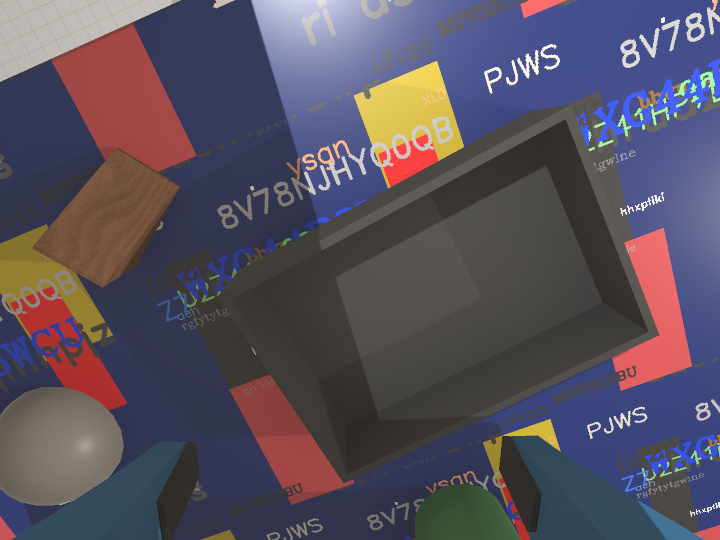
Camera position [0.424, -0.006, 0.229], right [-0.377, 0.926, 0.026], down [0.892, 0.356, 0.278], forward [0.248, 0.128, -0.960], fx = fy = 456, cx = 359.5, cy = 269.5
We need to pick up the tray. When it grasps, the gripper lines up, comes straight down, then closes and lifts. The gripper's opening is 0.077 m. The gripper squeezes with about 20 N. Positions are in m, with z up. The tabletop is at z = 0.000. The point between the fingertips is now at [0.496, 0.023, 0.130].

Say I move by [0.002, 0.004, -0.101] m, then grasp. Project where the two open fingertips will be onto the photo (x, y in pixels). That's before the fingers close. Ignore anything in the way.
[273, 318] and [436, 316]

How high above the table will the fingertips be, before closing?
0.030 m

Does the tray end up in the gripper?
No

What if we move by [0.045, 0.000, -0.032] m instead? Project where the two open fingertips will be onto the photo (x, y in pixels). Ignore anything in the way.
[189, 498] and [412, 494]

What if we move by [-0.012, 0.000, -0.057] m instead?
[256, 328] and [465, 325]
